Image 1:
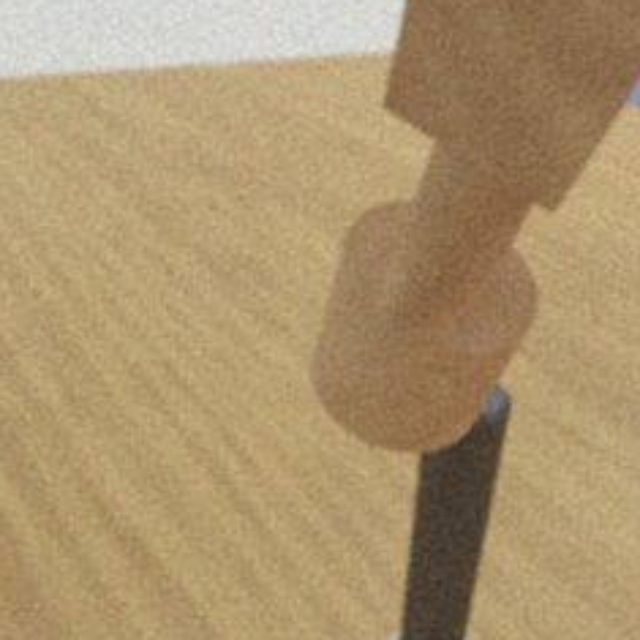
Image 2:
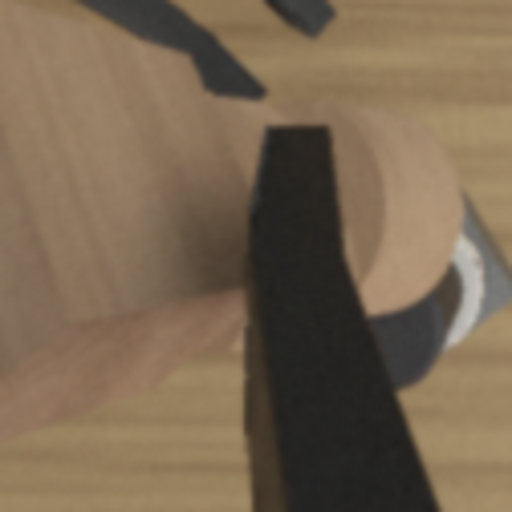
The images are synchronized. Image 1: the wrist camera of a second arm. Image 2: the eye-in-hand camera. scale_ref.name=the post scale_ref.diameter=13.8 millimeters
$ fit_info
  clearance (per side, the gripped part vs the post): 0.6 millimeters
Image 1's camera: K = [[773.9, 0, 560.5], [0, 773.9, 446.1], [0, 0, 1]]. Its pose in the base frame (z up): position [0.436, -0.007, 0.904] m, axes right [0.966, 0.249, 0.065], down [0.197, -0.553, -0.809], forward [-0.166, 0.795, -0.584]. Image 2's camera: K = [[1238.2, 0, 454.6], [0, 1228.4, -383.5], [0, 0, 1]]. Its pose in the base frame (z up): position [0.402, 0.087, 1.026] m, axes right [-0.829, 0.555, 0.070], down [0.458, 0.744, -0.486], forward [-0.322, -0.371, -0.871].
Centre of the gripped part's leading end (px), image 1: x=398, y=381
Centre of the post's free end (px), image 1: x=470, y=391
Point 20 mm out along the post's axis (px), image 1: x=488, y=278
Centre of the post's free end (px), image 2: x=391, y=331
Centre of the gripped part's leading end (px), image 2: x=378, y=207
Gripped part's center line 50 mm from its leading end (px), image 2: x=147, y=213
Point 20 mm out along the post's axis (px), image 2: x=375, y=350
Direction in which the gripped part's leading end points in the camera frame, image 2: [0.40, 0.39, 0.83]
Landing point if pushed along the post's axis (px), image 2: x=384, y=206
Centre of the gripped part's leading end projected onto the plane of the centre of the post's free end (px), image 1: x=395, y=421
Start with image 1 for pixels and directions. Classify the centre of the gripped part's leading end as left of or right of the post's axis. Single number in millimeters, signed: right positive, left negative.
-10.8
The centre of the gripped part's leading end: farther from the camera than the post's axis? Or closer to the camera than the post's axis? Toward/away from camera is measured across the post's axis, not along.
Closer
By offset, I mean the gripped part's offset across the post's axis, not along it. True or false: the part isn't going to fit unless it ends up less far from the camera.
False
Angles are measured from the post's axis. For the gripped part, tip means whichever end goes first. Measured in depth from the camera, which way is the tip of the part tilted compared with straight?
Away from the camera
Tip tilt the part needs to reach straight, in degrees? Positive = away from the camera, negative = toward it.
-16.8°
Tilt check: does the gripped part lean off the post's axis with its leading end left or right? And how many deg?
Left, 12.4°
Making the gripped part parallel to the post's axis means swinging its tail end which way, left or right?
Left
